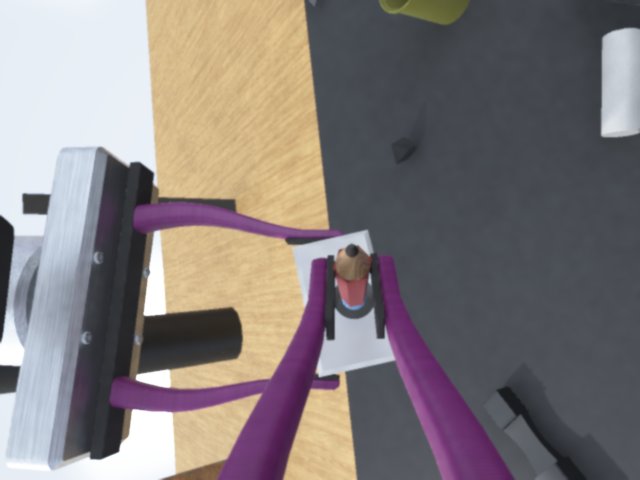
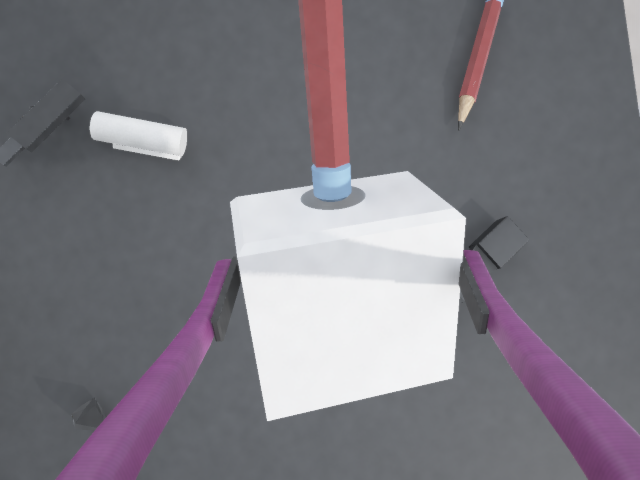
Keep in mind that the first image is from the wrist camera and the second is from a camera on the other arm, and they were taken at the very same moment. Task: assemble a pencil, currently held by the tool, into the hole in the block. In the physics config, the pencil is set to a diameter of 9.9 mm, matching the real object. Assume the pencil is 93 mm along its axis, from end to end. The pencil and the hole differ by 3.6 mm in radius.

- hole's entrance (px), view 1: (354, 297)
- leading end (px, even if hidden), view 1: (354, 297)
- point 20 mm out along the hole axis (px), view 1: (353, 291)
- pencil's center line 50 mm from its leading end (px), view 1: (353, 278)
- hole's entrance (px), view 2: (332, 196)
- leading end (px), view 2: (332, 196)
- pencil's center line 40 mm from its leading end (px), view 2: (321, 29)
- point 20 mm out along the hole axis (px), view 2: (327, 120)
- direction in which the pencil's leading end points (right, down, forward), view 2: [0.07, 0.88, 0.46]
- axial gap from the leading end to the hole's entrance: 0 mm
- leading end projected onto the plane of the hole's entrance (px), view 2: (332, 196)
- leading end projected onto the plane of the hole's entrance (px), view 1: (354, 297)
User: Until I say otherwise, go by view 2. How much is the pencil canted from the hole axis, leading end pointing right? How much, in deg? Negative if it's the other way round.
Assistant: 0.0
